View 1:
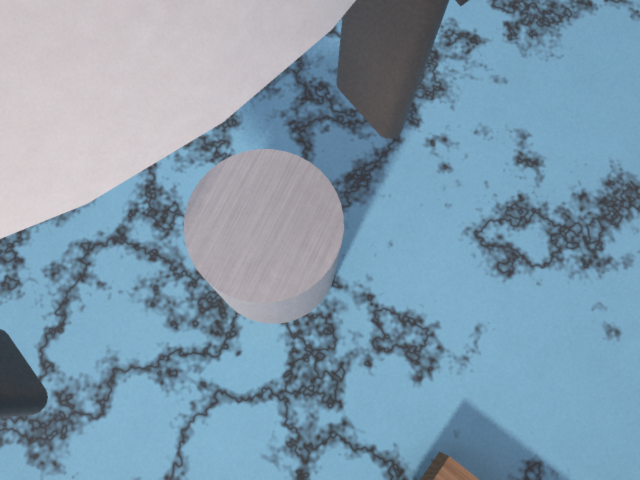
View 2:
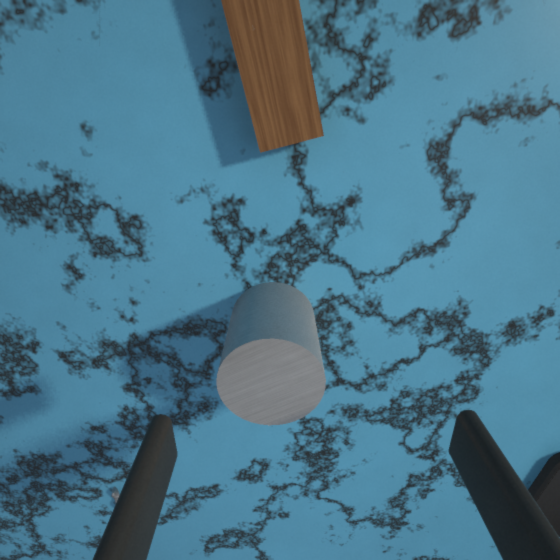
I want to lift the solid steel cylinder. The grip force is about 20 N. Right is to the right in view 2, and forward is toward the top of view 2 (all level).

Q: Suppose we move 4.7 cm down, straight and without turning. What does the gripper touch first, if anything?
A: Nothing

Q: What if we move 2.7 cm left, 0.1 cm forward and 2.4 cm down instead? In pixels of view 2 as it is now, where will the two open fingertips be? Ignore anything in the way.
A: (123, 386) and (357, 382)

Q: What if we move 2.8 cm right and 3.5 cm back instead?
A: (258, 501) and (503, 497)

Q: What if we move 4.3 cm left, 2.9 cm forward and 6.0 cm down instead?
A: (109, 285) and (313, 282)

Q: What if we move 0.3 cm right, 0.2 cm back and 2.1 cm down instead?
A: (197, 397) and (434, 393)

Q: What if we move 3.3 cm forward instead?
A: (163, 355) and (471, 351)

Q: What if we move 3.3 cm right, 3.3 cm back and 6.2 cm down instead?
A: (274, 386) and (450, 384)

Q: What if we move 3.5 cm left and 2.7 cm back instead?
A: (90, 486) and (342, 482)
